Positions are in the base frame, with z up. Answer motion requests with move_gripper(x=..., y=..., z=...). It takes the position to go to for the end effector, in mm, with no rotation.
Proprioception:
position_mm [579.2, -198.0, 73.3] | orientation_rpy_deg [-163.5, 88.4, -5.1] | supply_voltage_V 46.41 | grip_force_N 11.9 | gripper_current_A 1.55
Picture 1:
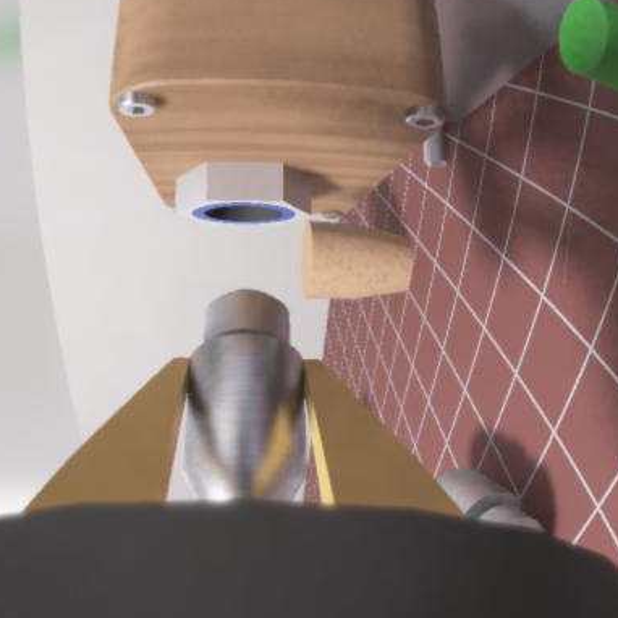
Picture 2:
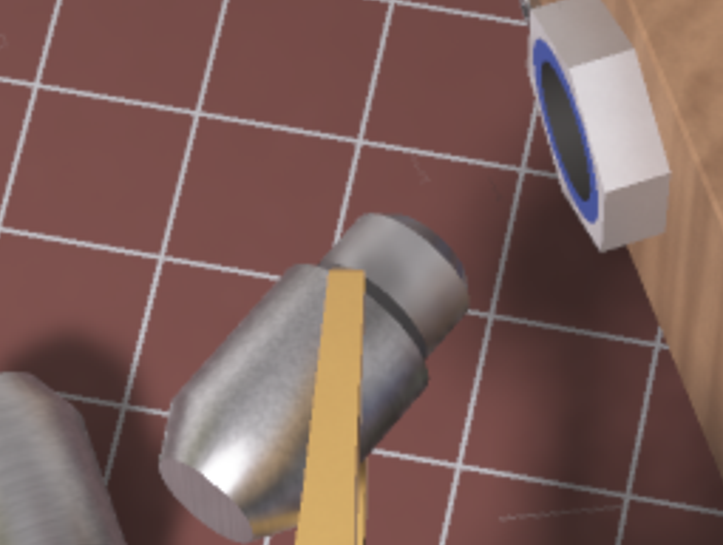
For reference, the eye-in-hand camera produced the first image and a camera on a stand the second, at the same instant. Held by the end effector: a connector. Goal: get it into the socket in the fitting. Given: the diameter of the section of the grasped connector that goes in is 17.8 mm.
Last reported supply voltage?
46.41 V
